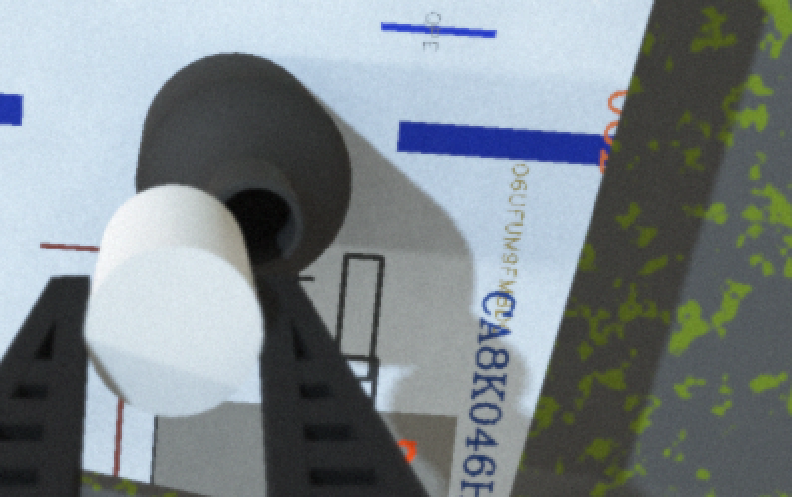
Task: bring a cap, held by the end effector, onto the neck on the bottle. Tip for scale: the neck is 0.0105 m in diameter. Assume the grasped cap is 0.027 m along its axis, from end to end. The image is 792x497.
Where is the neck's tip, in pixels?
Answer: [256, 226]
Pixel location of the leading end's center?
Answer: [172, 255]
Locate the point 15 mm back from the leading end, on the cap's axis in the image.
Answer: [173, 293]
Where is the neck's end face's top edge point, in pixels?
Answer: [256, 178]
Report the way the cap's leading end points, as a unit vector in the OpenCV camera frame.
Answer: [0.00, -0.20, 0.98]
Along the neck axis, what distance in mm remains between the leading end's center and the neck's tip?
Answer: Can't tell exactly from nearly end-on: roughly 0 to 6 mm. A side view would help.
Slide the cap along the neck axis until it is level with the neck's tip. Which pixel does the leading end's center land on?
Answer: [172, 252]
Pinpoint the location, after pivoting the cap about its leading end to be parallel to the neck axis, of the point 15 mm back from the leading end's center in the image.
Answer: [172, 291]
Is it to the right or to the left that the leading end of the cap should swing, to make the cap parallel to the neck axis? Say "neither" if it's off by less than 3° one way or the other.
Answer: neither
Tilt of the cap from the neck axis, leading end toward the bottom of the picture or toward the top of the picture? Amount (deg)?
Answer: 0.8° up
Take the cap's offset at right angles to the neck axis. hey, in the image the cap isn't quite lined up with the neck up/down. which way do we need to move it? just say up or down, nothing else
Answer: up
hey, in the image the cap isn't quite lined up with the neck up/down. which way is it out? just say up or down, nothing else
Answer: down
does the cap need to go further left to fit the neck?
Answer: no
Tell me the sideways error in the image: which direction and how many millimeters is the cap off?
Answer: Left, 8.9 mm
